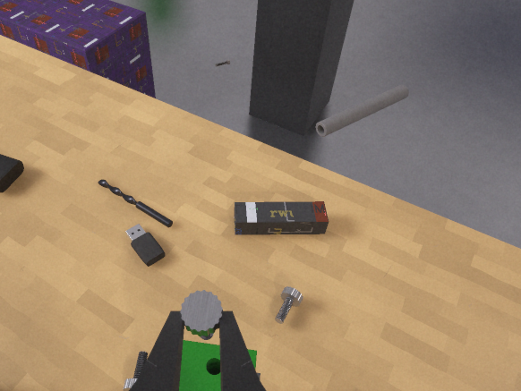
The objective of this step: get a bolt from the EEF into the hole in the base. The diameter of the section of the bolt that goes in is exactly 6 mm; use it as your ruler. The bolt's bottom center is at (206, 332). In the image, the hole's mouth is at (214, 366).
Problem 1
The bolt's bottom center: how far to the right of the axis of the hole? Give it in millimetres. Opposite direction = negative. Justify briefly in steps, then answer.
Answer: Bottom at (206, 332), hole at (214, 366)
Gap along the axis ≈ 36.0 mm
Pushed straight in, it lands at (207, 366)
Its miss has a component of 7.2 px to the left
Scale that way ≈ 2.27 px/mm
Offset = 7.2 / 2.27 = 3.2 mm
Answer: -3.2
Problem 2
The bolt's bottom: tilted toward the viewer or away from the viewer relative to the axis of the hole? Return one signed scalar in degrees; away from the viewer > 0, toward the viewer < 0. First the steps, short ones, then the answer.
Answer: If it were straight, the bolt would be seen about 23° from end-on
It's seen about 18° from end-on
Its upper end leans 23 - 18 = 5° toward the viewer, so its bottom points away from the viewer
Answer: 5
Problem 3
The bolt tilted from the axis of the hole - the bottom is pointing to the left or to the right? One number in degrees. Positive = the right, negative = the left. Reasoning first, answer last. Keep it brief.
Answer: Bottom at (206, 332)
20 mm back along its center line: (202, 313)
If it were straight, that would be at (205, 308)
The difference has a component of 3.6 px to the left
At about 2.9 px/mm, that's 3.6 / 2.9 = 1.2 mm
Its upper end leans asin(1.2 / 20) = 3° that way, so its bottom points to the right
Answer: 3
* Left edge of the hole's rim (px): (206, 366)
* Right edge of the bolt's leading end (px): (213, 332)
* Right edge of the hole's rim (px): (222, 366)
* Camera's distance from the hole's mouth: 21.0 cm
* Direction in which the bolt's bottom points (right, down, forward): [0.06, 0.60, 0.80]
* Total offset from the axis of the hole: 3.2 mm
